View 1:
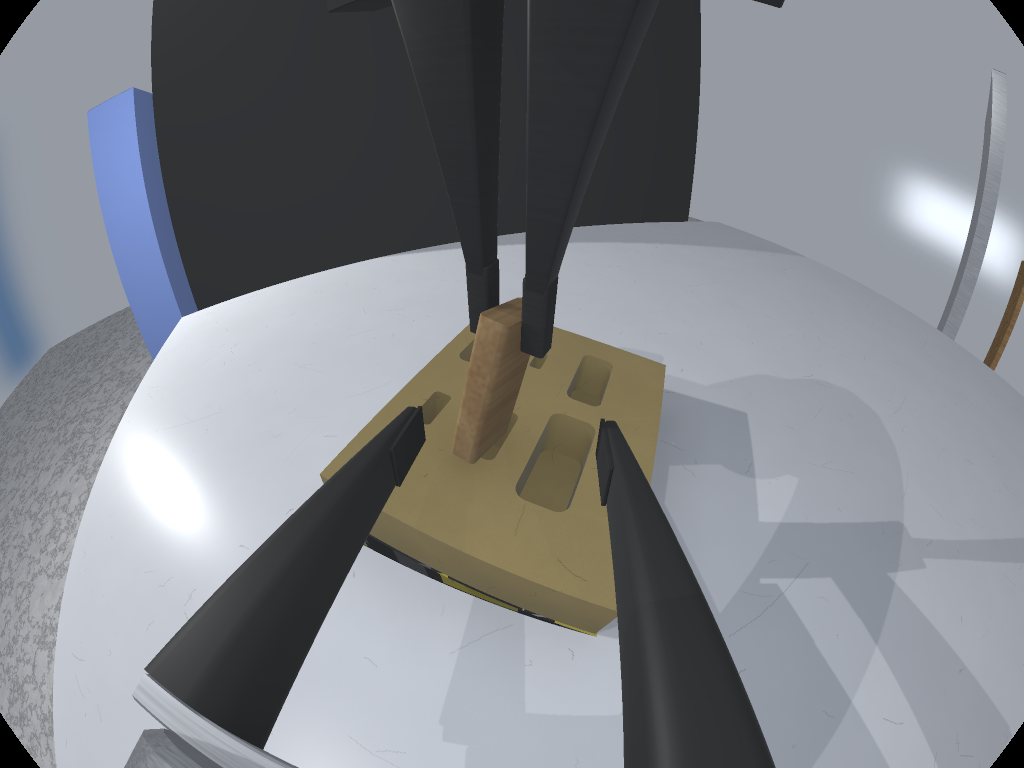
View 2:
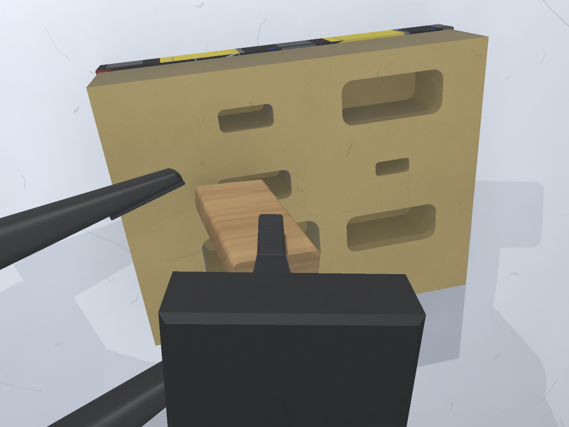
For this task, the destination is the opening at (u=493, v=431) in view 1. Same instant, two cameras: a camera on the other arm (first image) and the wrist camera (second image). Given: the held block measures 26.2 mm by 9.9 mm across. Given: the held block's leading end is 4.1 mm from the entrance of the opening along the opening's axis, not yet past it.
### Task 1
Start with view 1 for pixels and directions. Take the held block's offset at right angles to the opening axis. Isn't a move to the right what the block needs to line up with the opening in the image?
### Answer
Yes
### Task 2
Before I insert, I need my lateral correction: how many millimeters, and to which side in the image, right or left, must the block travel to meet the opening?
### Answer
4.4 mm, right
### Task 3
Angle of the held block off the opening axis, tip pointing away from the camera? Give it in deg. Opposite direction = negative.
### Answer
-7
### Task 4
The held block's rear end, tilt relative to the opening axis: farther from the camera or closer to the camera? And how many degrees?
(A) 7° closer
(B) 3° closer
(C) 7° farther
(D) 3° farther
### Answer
C
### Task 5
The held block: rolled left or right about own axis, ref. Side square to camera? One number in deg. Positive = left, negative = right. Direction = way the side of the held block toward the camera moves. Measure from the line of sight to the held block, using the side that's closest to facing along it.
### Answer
23
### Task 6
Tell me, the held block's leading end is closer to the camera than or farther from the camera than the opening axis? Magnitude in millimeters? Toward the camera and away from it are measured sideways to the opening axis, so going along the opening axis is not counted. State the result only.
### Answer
8.8 mm closer
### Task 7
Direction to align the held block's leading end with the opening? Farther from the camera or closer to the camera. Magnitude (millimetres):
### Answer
8.8 mm farther
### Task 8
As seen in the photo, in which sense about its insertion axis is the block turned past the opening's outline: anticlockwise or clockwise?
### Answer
clockwise
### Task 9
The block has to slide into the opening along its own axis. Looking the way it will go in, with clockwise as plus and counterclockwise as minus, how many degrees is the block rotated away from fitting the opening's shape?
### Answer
+7°
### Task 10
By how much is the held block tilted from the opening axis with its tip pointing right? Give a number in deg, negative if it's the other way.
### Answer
-6
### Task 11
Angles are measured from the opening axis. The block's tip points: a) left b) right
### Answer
a
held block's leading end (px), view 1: (480, 440)
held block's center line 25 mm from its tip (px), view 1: (495, 384)
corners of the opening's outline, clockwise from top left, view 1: (494, 405), (520, 415), (492, 462), (463, 450)
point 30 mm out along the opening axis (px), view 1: (501, 371)
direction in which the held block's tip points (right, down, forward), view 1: [-0.24, 0.82, 0.52]
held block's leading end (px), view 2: (230, 194)
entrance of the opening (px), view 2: (255, 189)
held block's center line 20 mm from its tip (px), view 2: (245, 219)
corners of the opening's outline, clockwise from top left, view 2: (216, 180), (289, 168), (292, 197), (220, 208)
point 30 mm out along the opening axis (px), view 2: (267, 224)
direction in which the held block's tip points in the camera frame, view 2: [-0.35, -0.45, 0.82]
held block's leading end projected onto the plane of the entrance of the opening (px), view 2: (229, 190)
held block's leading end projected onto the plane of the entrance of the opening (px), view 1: (479, 447)
